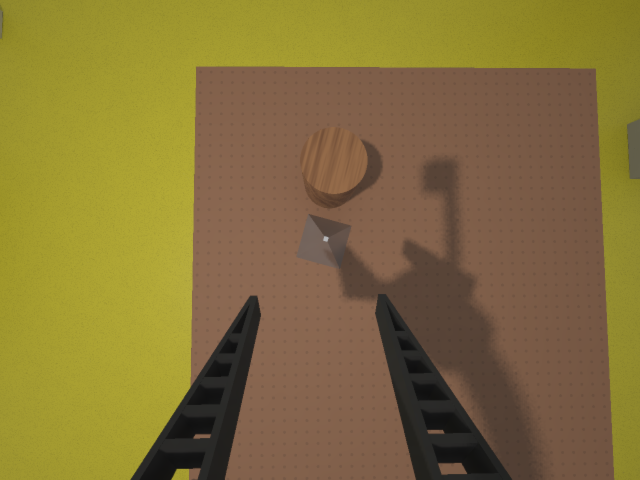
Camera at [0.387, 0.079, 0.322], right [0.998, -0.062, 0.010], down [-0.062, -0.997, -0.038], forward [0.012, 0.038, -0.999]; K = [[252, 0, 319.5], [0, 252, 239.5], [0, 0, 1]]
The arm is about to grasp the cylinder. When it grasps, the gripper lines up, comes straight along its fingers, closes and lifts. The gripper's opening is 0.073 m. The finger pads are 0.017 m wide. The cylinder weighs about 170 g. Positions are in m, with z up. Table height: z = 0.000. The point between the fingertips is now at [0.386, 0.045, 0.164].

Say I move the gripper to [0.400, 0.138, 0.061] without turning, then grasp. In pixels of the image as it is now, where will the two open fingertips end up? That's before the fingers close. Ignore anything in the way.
[290, 193] and [360, 192]

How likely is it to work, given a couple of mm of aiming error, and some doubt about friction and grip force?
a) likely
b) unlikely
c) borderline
b

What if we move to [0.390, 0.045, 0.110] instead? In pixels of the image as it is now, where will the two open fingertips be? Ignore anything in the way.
[279, 291] and [366, 289]

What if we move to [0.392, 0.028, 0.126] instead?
[279, 316] and [374, 314]

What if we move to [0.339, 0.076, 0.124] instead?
[208, 257] and [302, 256]

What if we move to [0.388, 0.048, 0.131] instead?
[271, 291] and [368, 289]

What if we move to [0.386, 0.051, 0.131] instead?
[268, 287] and [365, 286]

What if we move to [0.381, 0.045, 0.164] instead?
[251, 306] and [368, 304]

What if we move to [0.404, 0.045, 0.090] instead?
[297, 286] and [377, 285]

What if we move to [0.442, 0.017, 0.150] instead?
[350, 337] and [458, 336]
